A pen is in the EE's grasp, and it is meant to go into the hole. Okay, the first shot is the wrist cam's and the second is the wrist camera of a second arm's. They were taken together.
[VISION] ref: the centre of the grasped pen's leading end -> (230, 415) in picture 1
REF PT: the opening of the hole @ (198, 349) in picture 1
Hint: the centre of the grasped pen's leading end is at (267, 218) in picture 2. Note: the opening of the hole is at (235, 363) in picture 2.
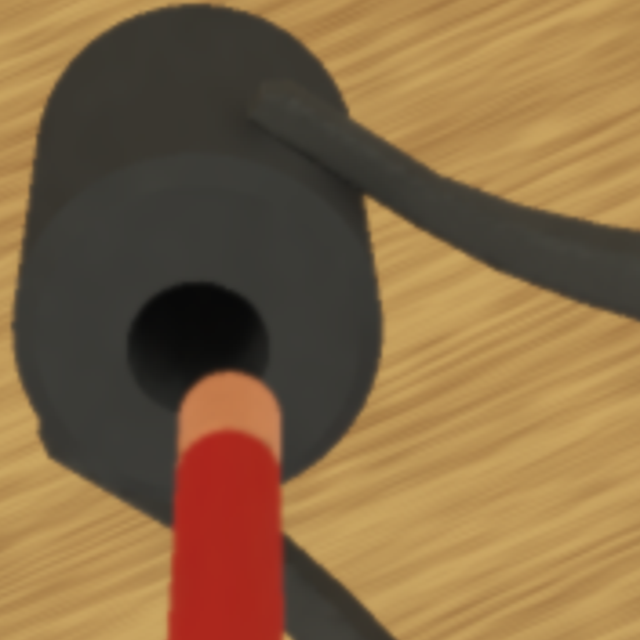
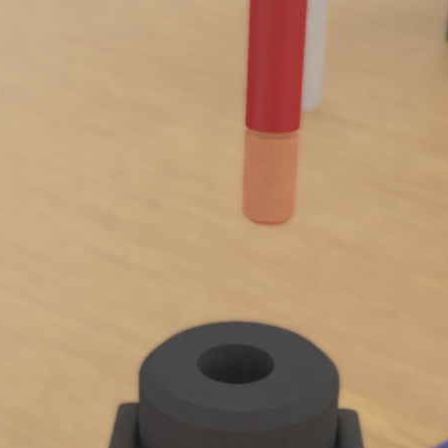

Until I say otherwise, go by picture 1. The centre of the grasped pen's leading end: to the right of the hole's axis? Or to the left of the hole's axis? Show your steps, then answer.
Leading end at (230, 415), hole at (198, 349)
Gap along the axis ≈ 25.2 mm
Pushed straight in, it lands at (226, 313)
Its miss has a component of 29.4 px right
Scale that way ≈ 11.56 px/mm
Offset = 29.4 / 11.56 = 2.5 mm
=> Right
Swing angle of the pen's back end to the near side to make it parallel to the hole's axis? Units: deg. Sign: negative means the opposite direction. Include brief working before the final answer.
If it were straight, the pen would be seen about 21° from end-on
It's seen about 20° from end-on
Its back end leans 21 - 20 = 1° to the near side, so its leading end points to the far side
=> -1
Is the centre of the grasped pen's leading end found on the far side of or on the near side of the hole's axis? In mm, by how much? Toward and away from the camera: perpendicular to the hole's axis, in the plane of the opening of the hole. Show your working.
Picture 1: leading end at (230, 415), hole at (198, 349)
Picture 2: leading end at (267, 218), hole at (235, 363)
Let g be the gap along the axis, d the offset away from picture 1's camera, and s the offset to the right in picture 1
s ≈ 2.5 mm
In picture 1 it looks 5.3 mm out along the axis: 0.34 g + 0.94 d - 0.01 s = 5.3
In picture 2 it looks 21.5 mm out along the axis: 0.86 g - 0.28 d - 0.43 s = 21.5
Solving: g = 25.1 mm, d = -3.4 mm
=> 3.4 mm to the near side
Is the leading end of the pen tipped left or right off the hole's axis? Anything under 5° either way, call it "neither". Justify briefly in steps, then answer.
Leading end at (230, 415)
30 mm back along its center line: (226, 555)
If it were straight, that would be at (235, 562)
The difference has a component of 7.9 px left
At about 13.94 px/mm, that's 7.9 / 13.94 = 0.6 mm
Its back end leans asin(0.6 / 30) = 1° that way, so its leading end points right
=> neither
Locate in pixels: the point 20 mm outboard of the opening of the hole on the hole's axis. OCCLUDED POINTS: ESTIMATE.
(198, 431)
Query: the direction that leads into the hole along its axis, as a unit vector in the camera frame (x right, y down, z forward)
[-0.02, -0.42, 0.91]
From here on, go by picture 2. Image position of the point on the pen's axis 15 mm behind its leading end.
(272, 119)
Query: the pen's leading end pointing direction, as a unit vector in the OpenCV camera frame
[-0.04, 0.92, 0.40]
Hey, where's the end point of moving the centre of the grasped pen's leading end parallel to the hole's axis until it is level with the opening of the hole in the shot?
(261, 365)
